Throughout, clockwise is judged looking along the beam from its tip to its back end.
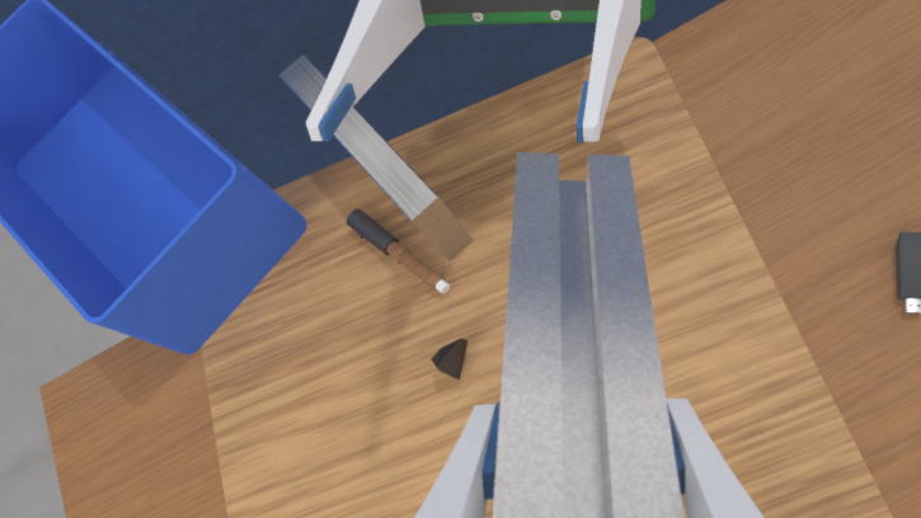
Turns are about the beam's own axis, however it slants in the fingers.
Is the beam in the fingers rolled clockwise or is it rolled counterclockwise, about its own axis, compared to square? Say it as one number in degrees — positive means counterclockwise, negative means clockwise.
5
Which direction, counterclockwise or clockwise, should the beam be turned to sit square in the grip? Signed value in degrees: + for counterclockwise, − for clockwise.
-5
